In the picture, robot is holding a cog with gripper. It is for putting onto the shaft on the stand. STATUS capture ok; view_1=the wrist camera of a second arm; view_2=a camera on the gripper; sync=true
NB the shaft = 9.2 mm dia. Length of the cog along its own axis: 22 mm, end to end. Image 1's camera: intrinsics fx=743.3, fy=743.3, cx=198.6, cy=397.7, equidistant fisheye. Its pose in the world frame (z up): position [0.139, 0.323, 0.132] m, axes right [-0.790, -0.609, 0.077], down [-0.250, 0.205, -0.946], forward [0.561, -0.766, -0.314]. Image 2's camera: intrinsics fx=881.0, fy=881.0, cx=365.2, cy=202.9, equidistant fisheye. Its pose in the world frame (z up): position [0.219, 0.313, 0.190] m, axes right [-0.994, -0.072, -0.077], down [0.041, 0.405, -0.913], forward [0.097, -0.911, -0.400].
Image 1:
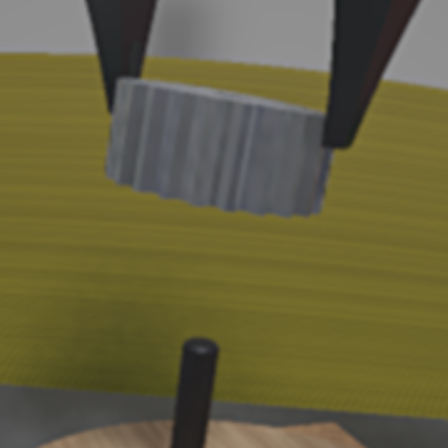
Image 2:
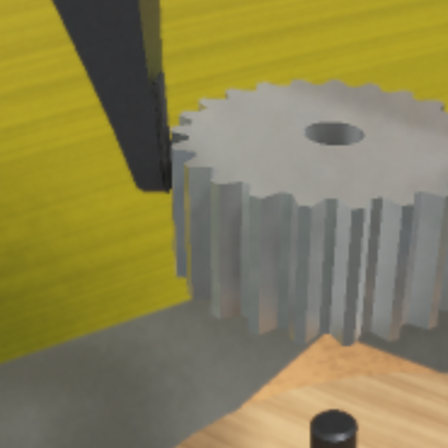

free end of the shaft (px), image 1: [201, 342]
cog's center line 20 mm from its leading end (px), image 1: [229, 102]
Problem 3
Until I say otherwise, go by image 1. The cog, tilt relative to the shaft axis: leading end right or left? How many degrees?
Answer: left, 2.5 deg
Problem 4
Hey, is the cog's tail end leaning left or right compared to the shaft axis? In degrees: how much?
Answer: right, 2.5 deg
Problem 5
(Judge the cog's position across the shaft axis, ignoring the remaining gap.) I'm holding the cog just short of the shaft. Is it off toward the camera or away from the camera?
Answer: It's off toward the camera.
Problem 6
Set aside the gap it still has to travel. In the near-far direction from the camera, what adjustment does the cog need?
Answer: Move it farther from the camera.
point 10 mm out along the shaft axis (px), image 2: [333, 381]
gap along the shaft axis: 37.9 mm
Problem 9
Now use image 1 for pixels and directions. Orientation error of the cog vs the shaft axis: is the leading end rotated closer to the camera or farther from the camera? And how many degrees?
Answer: farther, 1.4 deg
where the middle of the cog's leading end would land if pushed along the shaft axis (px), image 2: [327, 428]
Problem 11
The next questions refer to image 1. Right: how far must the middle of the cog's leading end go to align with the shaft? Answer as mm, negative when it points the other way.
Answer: 2.0
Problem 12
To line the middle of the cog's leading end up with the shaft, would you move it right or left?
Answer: right
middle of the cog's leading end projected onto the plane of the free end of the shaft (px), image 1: [193, 342]
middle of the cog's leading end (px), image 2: [326, 255]
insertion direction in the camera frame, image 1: [-0.12, 0.90, 0.41]
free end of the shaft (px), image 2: [333, 421]
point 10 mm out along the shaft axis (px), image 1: [206, 303]
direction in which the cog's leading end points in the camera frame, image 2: [-0.07, 0.89, 0.45]
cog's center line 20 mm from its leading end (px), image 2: [333, 143]
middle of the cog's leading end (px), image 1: [213, 188]
